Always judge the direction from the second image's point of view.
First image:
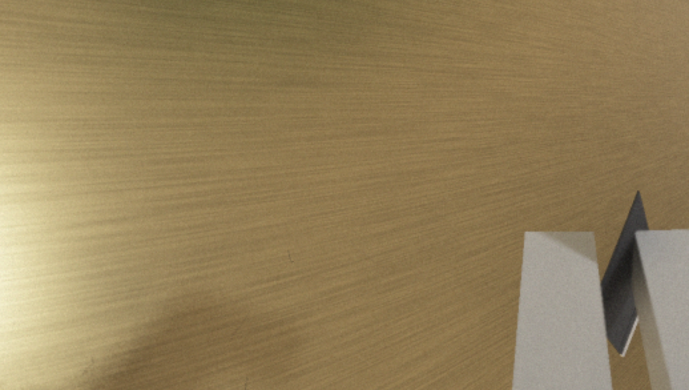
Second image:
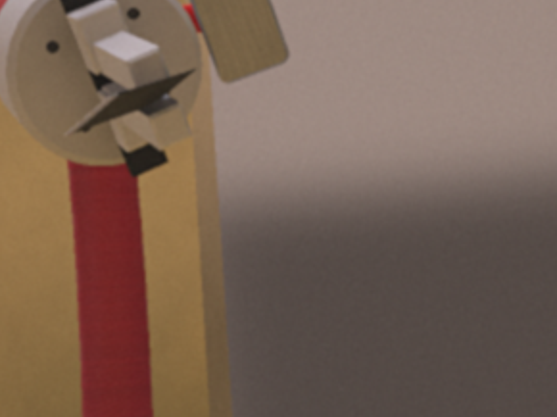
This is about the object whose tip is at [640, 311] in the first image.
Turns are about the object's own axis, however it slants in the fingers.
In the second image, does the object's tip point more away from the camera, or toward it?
Toward
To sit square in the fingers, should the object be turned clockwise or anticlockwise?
Clockwise
